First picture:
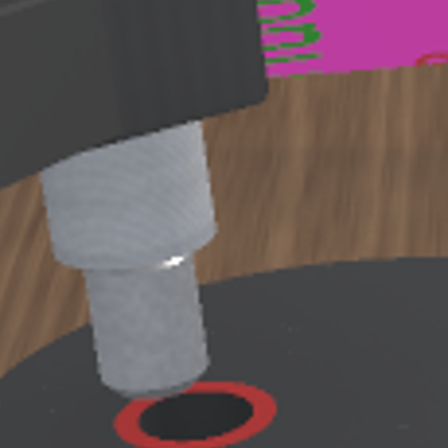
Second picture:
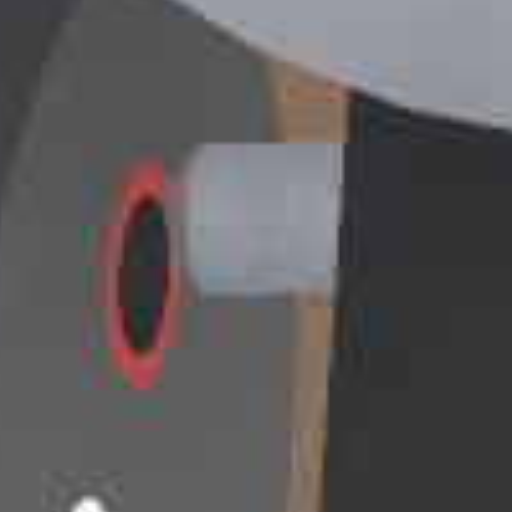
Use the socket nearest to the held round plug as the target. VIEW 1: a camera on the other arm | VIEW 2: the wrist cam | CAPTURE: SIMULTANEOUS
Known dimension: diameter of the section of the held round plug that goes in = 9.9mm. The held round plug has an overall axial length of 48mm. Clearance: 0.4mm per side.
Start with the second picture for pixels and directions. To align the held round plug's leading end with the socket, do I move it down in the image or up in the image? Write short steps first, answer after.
Tip at [183, 220], socket at [144, 275]
Gap along the axis ≈ 2.6 mm
Pushed straight in, it lands at [143, 219]
Its miss has a component of 55.6 px up in the image
Scale that way ≈ 15.3 px/mm
Offset = 55.6 / 15.3 = 3.6 mm
Final answer: Down
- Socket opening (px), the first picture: [195, 416]
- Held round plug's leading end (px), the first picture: [156, 385]
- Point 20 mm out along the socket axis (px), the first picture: [169, 212]
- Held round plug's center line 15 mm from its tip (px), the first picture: [133, 230]
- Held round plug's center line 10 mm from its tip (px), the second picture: [337, 215]
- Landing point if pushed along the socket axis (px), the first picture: [160, 411]
